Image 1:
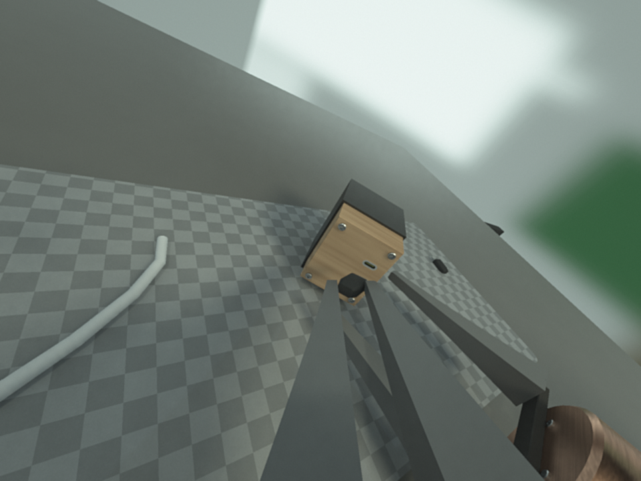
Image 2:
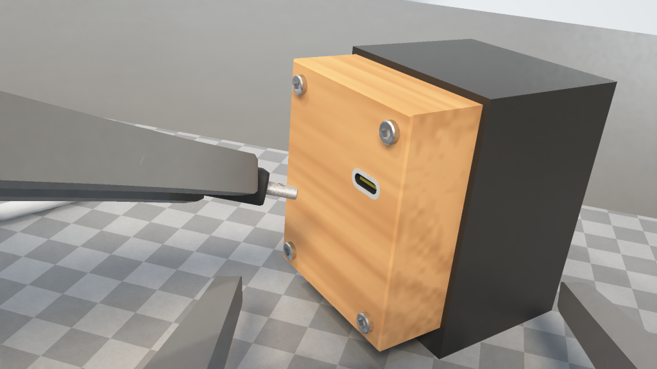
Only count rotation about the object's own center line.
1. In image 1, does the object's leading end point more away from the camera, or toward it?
away

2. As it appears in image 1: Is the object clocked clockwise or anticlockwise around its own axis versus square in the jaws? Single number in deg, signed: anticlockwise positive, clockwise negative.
-18.2

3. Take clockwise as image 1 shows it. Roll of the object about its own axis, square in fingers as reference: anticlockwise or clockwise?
clockwise

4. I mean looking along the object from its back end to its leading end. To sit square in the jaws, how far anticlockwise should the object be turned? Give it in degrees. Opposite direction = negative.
18.2
